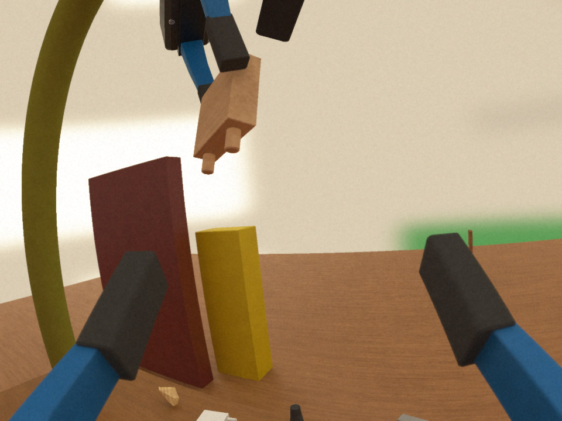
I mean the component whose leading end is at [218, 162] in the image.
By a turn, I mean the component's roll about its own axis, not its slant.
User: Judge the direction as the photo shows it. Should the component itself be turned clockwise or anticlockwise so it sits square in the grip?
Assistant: anticlockwise
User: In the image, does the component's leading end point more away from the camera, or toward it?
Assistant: toward
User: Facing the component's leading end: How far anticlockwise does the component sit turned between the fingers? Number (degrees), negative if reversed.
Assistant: -16
